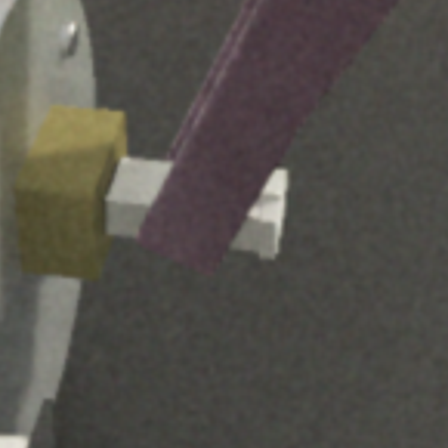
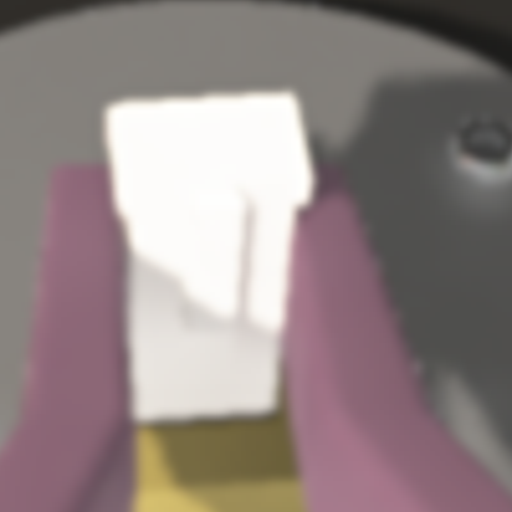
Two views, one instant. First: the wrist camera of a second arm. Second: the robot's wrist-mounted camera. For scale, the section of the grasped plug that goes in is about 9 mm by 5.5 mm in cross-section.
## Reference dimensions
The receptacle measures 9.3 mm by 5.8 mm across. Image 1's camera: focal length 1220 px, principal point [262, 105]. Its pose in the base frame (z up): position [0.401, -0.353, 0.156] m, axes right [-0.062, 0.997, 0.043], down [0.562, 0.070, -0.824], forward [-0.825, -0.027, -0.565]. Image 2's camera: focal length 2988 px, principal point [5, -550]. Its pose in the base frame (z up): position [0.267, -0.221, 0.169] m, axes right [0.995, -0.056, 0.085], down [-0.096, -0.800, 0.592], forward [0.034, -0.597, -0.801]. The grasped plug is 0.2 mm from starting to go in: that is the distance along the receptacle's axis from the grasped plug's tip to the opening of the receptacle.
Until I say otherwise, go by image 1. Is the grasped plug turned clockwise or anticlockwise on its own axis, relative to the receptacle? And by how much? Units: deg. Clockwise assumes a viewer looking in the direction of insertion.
0°
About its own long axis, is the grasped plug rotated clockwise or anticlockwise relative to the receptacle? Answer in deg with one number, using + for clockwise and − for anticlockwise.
0
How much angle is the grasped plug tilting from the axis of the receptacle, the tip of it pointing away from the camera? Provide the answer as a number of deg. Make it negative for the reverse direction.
0
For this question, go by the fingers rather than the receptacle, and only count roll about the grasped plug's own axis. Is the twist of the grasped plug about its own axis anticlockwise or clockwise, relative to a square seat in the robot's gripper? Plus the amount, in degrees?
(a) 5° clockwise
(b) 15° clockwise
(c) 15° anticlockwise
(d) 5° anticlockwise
d
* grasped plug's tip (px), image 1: [113, 195]
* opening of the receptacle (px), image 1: [111, 195]
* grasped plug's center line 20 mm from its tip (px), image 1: [267, 212]
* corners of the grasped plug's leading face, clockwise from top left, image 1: [120, 157], [121, 190], [105, 234], [104, 200]
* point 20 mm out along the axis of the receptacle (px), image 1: [266, 212]
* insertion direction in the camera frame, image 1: [-0.99, -0.10, 0.07]
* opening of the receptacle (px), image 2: [194, 382]
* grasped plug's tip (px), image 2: [192, 380]
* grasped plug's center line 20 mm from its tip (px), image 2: [206, 161]
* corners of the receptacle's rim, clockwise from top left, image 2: [112, 347], [262, 337], [277, 417], [123, 428]
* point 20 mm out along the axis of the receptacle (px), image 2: [207, 164]
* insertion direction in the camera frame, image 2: [0.00, 0.80, 0.59]
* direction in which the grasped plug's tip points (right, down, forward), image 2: [0.00, 0.80, 0.59]
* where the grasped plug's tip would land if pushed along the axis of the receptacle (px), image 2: [192, 381]
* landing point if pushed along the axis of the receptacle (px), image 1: [111, 194]
